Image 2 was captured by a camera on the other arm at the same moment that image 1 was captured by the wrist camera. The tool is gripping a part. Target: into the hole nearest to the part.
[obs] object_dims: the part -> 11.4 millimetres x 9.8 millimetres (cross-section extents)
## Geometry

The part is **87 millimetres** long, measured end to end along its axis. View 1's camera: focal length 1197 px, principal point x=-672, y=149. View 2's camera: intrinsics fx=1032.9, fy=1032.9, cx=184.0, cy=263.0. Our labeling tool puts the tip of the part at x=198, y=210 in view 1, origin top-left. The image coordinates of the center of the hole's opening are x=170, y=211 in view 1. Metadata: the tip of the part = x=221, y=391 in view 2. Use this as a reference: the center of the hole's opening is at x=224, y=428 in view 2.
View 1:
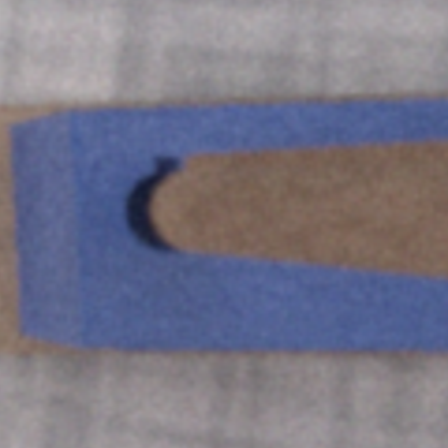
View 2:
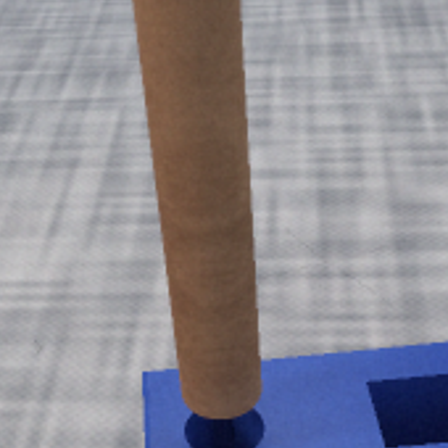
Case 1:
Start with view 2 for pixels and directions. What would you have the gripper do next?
It's lined up and straight, so slide it straight in.
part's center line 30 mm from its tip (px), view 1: x=361, y=216
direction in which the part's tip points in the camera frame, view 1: [0.21, 0.03, 0.98]
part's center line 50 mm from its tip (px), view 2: x=187, y=9
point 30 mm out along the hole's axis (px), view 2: x=209, y=234
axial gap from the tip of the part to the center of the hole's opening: 7 mm
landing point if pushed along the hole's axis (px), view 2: x=224, y=428
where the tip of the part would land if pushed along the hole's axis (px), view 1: x=170, y=211
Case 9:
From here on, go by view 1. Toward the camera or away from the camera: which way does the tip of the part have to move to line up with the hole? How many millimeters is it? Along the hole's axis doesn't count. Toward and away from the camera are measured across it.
0 mm
